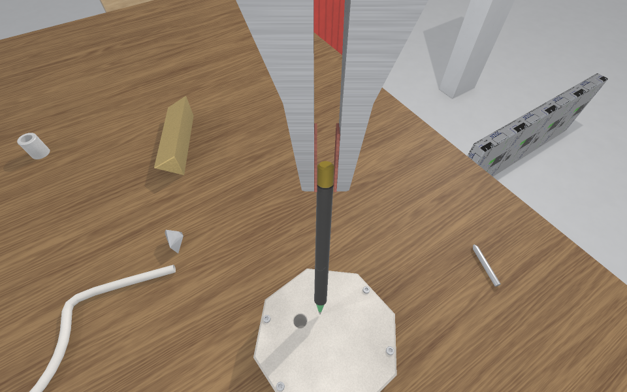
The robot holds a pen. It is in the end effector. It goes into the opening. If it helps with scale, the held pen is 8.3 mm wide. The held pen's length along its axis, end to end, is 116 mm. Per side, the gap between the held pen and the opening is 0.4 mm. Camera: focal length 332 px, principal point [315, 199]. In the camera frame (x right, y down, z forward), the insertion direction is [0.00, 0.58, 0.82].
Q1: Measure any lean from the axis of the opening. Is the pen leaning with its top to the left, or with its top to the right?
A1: Top to the right

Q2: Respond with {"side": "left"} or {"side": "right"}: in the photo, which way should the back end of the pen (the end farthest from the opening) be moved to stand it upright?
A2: {"side": "left"}

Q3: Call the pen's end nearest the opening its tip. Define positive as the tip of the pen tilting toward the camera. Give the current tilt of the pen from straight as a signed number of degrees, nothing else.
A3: 19

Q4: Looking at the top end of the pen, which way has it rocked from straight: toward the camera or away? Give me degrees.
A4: Away from the camera, 19°

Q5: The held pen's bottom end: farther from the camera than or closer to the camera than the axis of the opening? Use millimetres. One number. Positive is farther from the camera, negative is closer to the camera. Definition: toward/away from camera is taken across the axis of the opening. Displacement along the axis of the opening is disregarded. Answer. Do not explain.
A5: 3.3

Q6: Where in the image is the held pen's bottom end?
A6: [319, 314]

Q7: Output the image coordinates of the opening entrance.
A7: [300, 320]

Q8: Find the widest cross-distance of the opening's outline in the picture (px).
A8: 14

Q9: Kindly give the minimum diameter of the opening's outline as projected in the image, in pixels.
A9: 13

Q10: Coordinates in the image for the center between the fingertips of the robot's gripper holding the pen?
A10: [325, 186]

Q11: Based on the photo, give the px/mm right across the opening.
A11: 1.5

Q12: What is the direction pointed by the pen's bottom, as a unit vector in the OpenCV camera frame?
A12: [-0.02, 0.81, 0.58]

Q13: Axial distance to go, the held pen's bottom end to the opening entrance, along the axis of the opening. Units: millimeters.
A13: 1.5 mm

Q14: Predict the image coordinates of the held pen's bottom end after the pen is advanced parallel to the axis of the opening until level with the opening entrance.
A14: [319, 314]
